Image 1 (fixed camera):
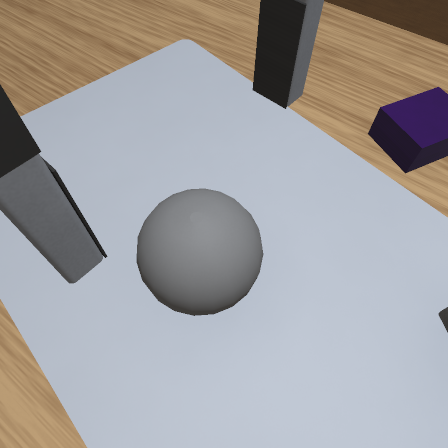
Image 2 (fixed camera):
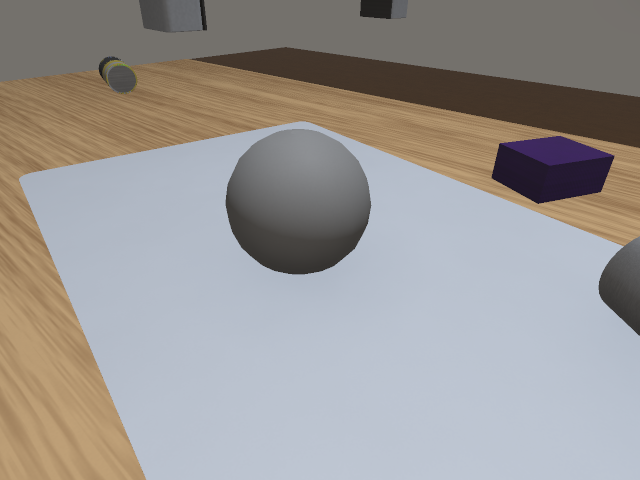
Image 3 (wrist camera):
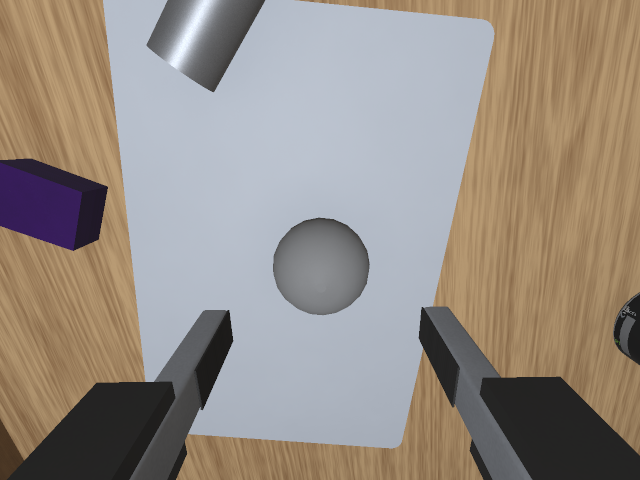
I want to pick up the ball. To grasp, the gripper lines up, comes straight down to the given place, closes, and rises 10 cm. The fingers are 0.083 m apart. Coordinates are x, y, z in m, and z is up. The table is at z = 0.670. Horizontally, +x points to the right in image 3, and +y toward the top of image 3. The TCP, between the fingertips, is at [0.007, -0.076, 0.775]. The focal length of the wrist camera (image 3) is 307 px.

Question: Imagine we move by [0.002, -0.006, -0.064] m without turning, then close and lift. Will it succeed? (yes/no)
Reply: yes

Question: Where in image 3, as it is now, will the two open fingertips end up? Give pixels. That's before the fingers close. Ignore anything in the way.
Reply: [263, 276] and [391, 274]
